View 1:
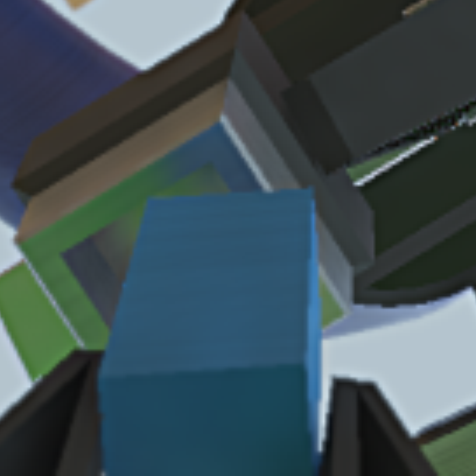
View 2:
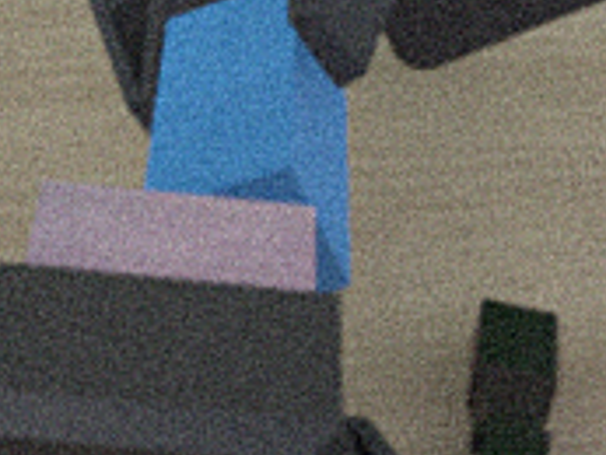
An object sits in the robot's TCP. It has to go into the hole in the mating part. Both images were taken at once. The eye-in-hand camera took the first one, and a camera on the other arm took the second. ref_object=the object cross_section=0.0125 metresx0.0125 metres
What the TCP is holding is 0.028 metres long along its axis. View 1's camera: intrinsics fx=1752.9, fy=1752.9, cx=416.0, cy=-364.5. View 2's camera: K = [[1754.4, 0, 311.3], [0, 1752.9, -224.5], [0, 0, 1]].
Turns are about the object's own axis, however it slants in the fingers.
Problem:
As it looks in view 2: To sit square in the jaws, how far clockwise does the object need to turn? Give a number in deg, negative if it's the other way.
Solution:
-10.6

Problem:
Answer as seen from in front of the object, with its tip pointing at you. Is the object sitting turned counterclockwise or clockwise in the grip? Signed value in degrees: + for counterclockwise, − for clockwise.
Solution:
-10.6

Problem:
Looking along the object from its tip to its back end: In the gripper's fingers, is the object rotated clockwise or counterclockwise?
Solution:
Clockwise
